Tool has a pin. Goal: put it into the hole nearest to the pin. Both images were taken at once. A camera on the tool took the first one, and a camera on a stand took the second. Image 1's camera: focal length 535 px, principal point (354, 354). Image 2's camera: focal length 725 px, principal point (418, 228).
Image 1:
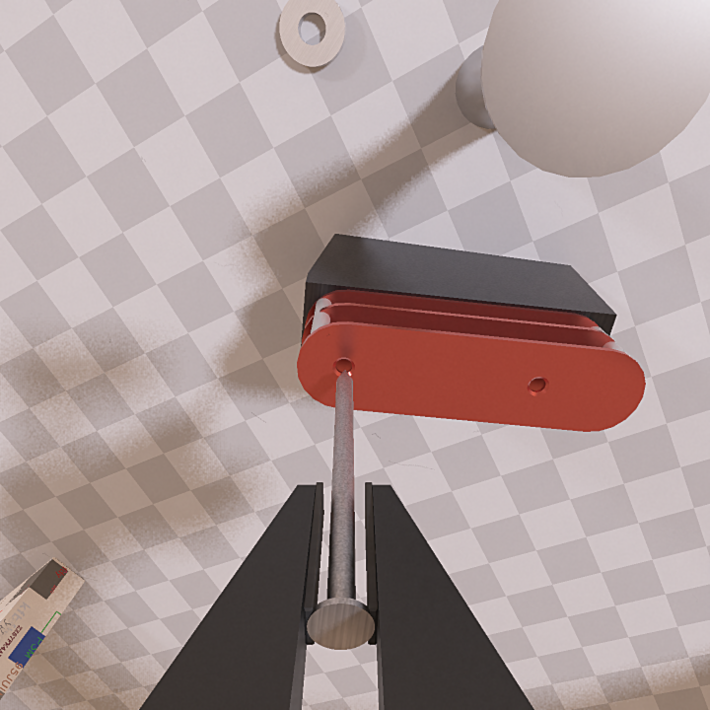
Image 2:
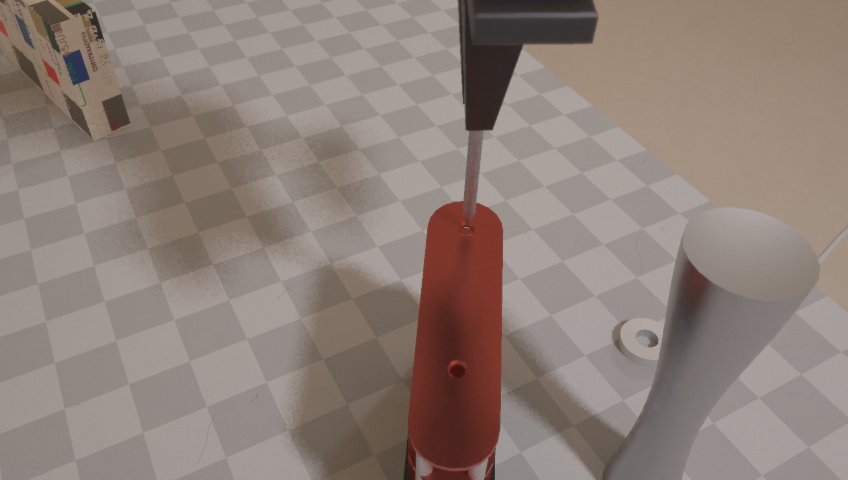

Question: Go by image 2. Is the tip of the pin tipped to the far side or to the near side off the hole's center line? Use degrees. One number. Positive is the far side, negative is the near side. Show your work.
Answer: If it were straight, the pin would be seen about 40° from end-on
It's seen about 40° from end-on
Its tail end leans 40 - 40 = 0°
Answer: 0
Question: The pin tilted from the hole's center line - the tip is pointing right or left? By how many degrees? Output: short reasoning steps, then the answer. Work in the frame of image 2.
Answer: Tip at (467, 223)
30 mm back along its center line: (473, 162)
If it were straight, that would be at (473, 161)
The difference has a component of 0.2 px right
At about 3.21 px/mm, that's 0.2 / 3.21 = 0.1 mm
Its tail end leans asin(0.1 / 30) = 0° that way
Answer: 0°
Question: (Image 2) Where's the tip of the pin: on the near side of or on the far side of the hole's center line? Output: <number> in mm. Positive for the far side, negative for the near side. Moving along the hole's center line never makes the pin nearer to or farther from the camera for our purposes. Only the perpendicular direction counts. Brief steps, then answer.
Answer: Image 2: tip at (467, 223), hole at (465, 228)
Image 1: tip at (344, 371), hole at (343, 367)
Let g be the gap along the axis, d the offset away from image 2's camera, and s the offset to the right in image 2
s ≈ 0.5 mm
In image 2 it looks 1.8 mm out along the axis: 0.64 g + 0.77 d = 1.8
In image 1 it looks 0.3 mm across the axis (right is positive): -1.0 d + 0.09 s = 0.3
Solving: g = 3.1 mm, d = -0.3 mm
Answer: -0.3
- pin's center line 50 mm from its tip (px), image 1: (342, 493)
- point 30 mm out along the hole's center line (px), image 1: (341, 427)
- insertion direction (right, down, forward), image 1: [0.00, -0.43, 0.90]
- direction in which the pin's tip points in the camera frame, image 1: [-0.01, -0.43, 0.90]
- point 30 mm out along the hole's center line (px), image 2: (471, 167)
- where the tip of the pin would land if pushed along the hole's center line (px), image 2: (467, 229)
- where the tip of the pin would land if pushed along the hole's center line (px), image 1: (345, 366)
